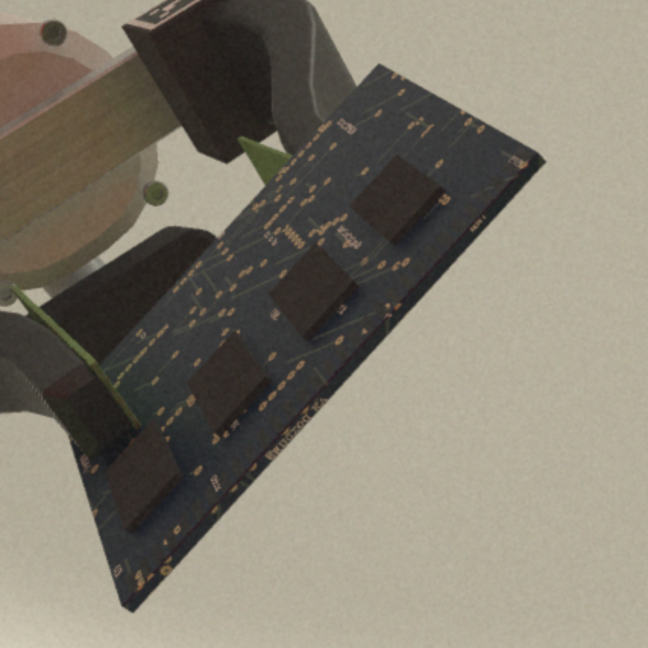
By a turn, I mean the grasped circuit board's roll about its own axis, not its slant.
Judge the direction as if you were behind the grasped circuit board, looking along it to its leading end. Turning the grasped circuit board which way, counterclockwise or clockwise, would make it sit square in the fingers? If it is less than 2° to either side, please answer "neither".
Counterclockwise
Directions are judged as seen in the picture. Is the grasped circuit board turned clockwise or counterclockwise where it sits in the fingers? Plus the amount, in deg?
Counterclockwise, 17.0°
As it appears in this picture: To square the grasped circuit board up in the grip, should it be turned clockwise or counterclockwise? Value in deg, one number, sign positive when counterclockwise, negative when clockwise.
-17.0
